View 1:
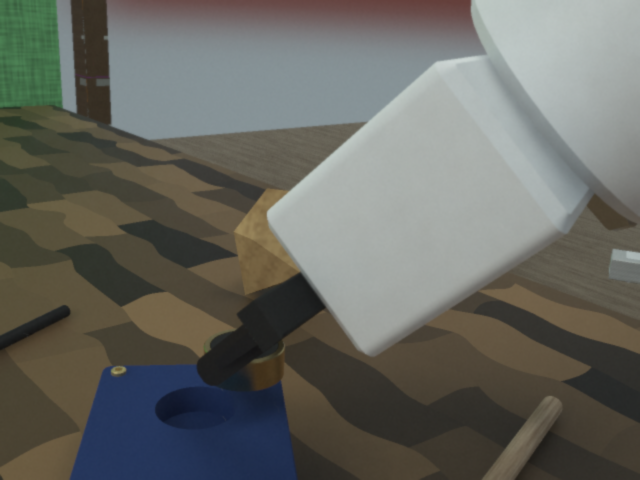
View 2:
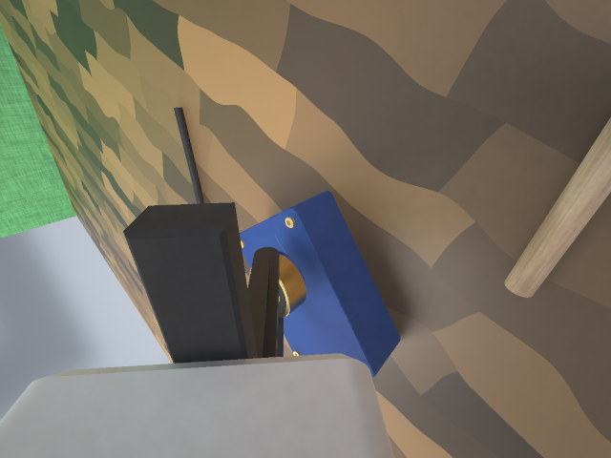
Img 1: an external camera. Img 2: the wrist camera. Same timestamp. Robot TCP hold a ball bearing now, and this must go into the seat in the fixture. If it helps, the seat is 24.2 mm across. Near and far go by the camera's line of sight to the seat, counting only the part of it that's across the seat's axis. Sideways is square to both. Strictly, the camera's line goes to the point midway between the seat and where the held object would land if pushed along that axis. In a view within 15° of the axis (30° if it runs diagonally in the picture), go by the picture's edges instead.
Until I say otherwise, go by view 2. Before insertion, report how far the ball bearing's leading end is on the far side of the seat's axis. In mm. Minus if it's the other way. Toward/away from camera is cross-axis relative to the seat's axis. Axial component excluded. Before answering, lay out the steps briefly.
View 2: leading end at [284, 279], seat at [286, 274]
View 1: leading end at [244, 371], seat at [196, 406]
Let g be the gap along the axis, d the offset away from view 2's camera, and s the offset downward in view 2
s ≈ 1.8 mm
In view 2 it looks 1.6 mm out along the axis: 0.85 g + 0.52 d = 1.6
In view 1 it looks 14.2 mm across the axis (right is positive): -0.98 d + 0.2 s = 14.2
Solving: g = 10.5 mm, d = -14.1 mm
Answer: -14.1
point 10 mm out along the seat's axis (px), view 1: [196, 377]
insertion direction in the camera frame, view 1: [-0.05, 0.95, 0.31]
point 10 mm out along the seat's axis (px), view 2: [270, 284]
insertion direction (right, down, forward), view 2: [0.67, -0.37, 0.64]
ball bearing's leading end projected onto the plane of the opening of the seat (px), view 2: [302, 267]
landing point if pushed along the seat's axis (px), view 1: [243, 403]
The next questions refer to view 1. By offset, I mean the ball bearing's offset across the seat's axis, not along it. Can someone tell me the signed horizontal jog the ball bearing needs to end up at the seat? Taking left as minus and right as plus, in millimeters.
-14.1 mm
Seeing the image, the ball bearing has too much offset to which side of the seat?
The right
